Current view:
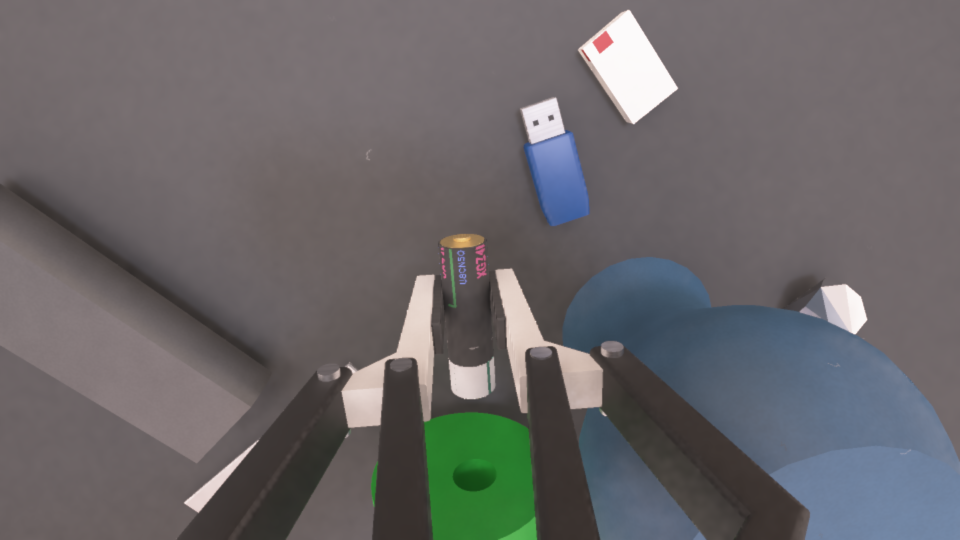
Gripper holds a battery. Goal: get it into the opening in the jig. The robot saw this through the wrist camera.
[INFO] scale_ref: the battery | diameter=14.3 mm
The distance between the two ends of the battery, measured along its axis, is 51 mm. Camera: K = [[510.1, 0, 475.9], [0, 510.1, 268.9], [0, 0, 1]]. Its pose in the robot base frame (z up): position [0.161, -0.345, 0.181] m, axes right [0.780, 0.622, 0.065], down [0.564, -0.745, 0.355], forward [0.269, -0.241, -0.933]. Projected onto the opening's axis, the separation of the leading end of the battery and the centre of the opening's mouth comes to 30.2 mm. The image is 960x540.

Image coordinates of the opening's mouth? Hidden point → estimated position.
[474, 474]

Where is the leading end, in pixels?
[473, 386]

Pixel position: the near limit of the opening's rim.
[475, 491]

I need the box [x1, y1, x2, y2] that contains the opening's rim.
[452, 459, 496, 491]

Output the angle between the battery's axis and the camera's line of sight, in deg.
56°

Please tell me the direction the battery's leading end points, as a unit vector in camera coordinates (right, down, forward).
[0.06, 0.93, 0.35]

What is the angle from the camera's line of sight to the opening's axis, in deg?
47°

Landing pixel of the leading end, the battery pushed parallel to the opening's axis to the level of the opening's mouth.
[479, 460]

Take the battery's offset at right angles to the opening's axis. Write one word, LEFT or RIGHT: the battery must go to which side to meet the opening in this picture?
LEFT

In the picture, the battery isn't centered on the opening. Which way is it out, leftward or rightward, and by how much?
Rightward, 2 mm

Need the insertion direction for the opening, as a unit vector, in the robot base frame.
[0.67, -0.74, 0.00]

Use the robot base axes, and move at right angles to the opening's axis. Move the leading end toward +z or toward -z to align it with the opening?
+z

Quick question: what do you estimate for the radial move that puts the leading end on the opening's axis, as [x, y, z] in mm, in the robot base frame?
[-1.4, -1.3, 6.3]

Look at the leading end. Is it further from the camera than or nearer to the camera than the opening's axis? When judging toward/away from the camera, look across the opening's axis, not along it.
further

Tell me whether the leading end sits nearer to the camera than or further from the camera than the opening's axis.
further

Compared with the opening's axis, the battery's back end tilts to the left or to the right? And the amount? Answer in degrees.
0°

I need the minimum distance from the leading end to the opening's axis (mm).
7 mm
